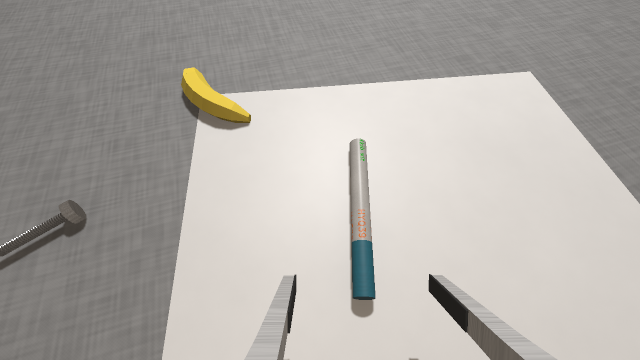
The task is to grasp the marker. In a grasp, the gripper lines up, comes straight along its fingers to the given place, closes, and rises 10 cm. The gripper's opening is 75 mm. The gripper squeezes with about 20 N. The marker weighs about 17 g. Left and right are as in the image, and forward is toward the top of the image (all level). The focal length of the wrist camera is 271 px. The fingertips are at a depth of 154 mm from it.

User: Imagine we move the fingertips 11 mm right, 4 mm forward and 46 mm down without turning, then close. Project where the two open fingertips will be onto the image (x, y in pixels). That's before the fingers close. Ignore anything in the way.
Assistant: (315, 289) and (419, 289)

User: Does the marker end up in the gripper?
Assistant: Yes.
